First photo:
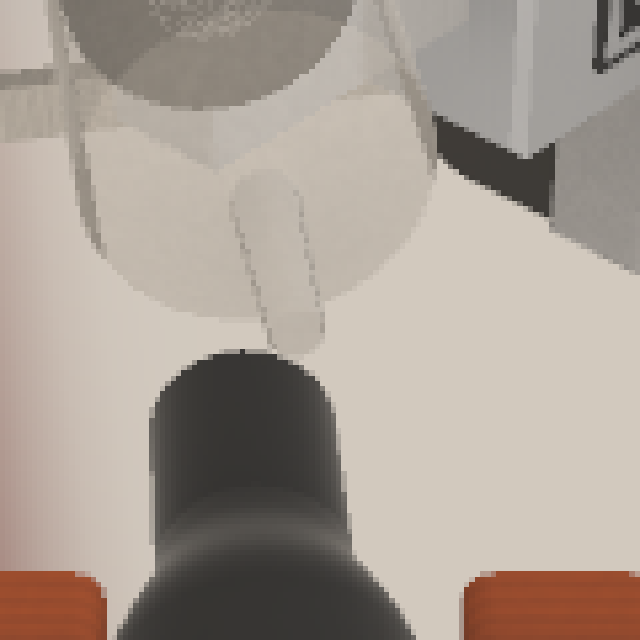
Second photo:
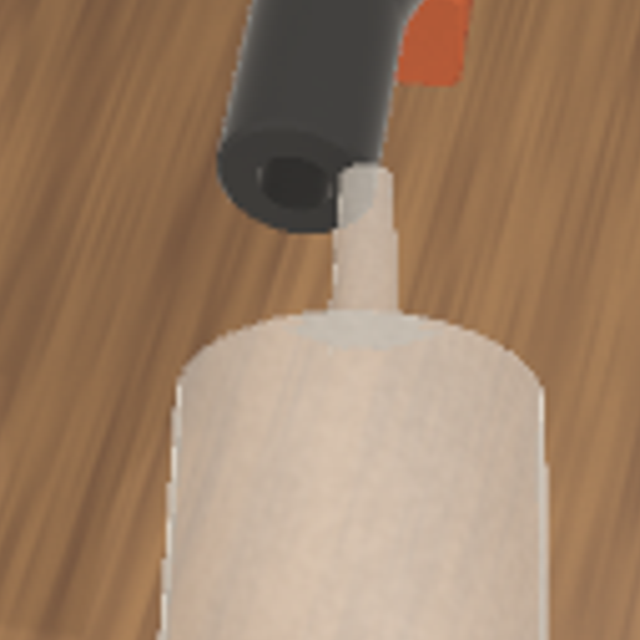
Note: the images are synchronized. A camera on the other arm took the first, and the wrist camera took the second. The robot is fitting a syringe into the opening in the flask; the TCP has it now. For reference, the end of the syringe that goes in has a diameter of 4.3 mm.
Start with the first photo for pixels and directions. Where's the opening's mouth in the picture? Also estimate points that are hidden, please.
(242, 427)

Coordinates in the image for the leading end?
(297, 332)

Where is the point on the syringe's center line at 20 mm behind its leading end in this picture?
(249, 138)

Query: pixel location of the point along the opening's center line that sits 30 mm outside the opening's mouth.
(221, 184)

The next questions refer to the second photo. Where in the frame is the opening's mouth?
(294, 184)

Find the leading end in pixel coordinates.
(366, 180)

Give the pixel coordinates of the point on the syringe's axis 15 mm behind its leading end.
(360, 391)

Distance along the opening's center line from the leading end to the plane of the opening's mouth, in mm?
1.9 mm

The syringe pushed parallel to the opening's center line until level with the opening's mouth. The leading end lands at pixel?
(370, 158)

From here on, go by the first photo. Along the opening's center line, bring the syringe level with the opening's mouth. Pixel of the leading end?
(299, 349)

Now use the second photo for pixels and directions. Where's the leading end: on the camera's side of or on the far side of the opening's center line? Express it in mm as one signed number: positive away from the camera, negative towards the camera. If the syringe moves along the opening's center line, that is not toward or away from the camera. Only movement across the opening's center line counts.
-4.0

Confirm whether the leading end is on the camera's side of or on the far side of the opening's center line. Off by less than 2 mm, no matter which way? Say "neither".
Camera's side

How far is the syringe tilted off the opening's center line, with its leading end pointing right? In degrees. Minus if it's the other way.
-7

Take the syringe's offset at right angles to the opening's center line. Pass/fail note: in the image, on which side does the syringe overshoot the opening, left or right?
Right

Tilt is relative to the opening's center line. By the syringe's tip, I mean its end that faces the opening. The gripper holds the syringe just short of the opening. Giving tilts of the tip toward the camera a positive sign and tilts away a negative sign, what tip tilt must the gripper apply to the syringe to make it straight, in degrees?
-4°

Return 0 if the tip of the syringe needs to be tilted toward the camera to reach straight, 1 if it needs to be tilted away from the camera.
1

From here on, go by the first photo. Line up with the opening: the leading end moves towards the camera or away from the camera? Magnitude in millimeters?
4.8 mm away

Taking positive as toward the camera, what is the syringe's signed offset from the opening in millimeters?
+4.8 mm
